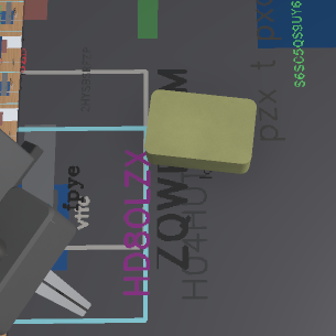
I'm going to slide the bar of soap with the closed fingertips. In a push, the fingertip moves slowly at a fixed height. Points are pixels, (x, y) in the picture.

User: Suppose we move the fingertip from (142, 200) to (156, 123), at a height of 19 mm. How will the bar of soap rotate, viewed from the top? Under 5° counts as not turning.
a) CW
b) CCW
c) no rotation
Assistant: a

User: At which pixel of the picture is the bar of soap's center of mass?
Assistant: (200, 132)

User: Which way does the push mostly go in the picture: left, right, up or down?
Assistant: up
